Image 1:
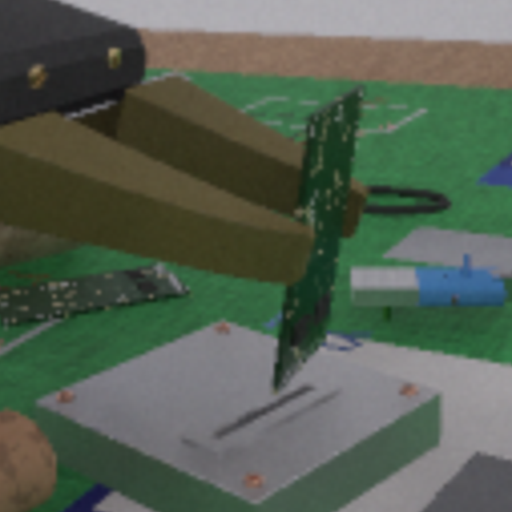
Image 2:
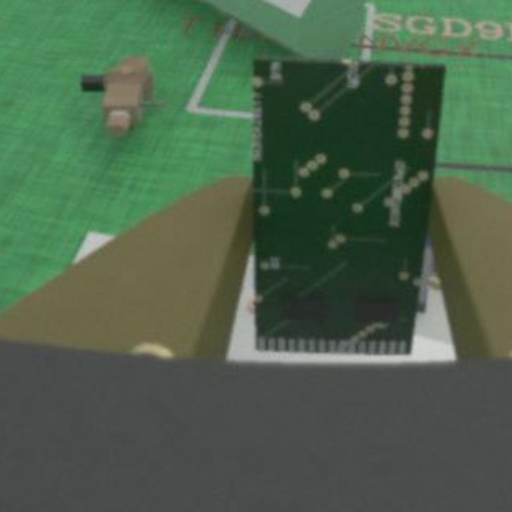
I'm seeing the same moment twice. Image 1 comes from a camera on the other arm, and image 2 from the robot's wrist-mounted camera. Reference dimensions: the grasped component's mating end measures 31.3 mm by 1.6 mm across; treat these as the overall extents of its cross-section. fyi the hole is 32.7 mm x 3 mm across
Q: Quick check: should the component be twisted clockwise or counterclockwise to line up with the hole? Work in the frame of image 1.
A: clockwise

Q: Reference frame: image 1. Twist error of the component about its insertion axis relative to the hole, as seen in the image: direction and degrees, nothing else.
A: counterclockwise 19.4°

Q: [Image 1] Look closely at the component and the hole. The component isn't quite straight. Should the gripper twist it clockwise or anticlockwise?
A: clockwise

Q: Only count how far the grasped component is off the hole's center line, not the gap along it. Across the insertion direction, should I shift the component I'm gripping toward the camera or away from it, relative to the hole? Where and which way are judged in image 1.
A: I should shift it toward the camera.

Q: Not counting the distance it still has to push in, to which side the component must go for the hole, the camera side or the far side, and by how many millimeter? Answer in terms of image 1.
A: To the camera side, 3.2 mm.

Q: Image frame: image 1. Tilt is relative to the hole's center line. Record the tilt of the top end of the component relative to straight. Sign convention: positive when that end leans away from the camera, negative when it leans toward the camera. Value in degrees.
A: -3.7°

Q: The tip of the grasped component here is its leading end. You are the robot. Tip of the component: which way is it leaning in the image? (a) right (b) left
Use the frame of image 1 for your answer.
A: b

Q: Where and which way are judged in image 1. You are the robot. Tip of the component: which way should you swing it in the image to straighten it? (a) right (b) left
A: a

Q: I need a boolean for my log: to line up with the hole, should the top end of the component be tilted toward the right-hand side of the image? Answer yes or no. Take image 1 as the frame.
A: no

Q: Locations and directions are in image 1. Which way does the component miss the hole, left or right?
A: right

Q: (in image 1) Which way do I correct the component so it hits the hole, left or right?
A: left
